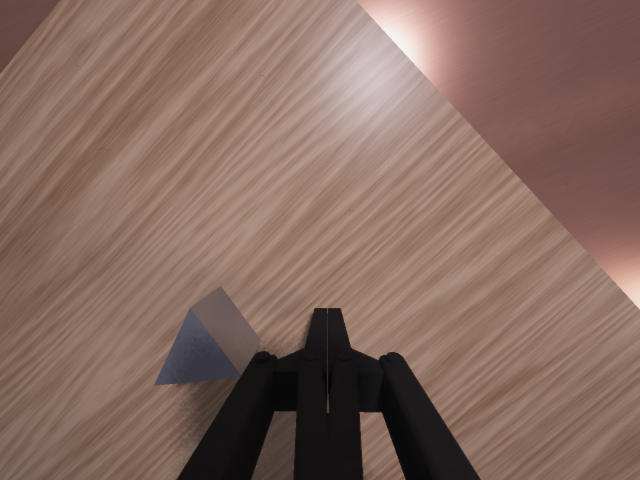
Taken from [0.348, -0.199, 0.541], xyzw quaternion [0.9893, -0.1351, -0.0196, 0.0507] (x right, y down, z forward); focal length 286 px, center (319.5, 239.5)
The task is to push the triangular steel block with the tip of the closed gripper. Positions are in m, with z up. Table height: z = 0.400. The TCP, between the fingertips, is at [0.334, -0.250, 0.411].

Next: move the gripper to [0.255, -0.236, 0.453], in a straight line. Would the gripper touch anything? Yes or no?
Yes

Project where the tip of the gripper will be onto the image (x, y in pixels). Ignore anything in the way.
[89, 391]
